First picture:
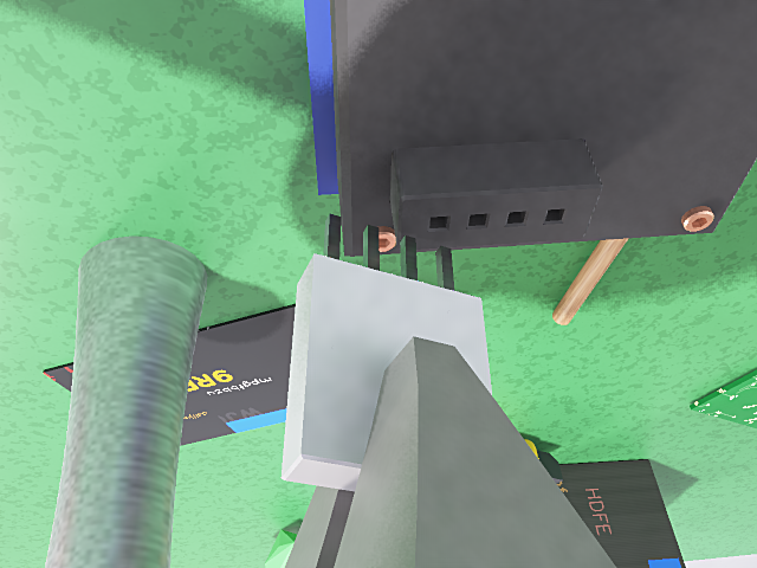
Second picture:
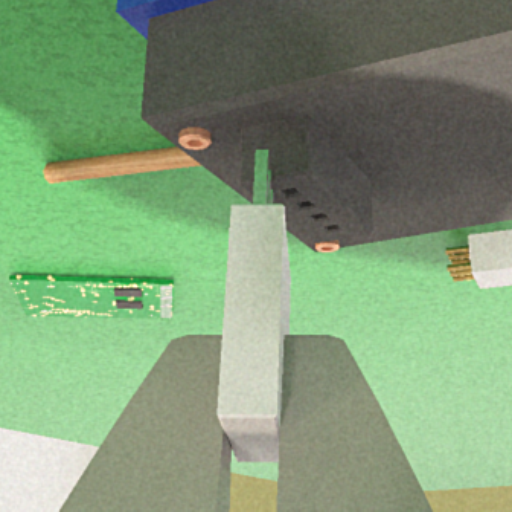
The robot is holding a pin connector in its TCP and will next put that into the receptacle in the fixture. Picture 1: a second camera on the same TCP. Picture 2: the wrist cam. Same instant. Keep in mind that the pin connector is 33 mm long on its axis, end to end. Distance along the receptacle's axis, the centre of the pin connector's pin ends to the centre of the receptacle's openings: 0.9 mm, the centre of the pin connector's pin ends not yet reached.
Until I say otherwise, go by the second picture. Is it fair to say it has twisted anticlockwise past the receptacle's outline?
No
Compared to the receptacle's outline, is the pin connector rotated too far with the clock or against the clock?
with
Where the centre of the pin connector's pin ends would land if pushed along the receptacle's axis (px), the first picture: [388, 229]
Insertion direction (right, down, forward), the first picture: [-0.10, -0.80, 0.59]
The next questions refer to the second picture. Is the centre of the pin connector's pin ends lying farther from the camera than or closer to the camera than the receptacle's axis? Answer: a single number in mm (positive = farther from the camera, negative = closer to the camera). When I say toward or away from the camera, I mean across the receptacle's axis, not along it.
-13
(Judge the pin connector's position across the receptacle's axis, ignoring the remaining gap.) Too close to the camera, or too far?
Too close.
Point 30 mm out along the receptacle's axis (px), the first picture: [554, 435]
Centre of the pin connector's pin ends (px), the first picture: [389, 235]
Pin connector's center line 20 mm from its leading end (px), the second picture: [259, 329]
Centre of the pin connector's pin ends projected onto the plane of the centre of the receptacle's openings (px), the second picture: [266, 176]
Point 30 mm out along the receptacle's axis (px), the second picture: [315, 426]
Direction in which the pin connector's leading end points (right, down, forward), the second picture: [0.00, -0.85, 0.53]
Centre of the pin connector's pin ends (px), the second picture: [266, 182]
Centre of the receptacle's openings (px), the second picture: [311, 211]
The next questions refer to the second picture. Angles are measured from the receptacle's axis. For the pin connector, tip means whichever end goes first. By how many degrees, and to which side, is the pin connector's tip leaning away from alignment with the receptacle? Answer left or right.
2 degrees, right
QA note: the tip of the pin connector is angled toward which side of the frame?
Right
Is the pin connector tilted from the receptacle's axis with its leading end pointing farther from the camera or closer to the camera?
Farther
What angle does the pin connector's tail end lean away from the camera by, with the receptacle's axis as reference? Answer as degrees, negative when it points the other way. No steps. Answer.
-5
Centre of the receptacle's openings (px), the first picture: [497, 220]
